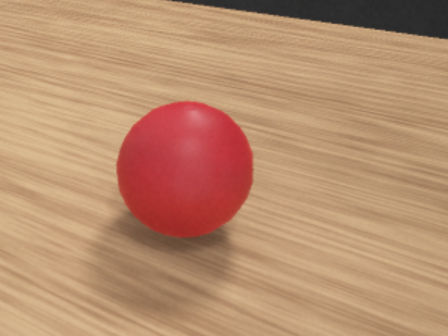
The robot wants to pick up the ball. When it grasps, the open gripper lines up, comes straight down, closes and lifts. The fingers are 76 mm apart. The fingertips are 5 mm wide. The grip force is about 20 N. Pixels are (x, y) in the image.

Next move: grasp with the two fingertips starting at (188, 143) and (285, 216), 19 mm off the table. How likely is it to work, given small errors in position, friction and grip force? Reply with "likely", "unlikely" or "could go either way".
unlikely
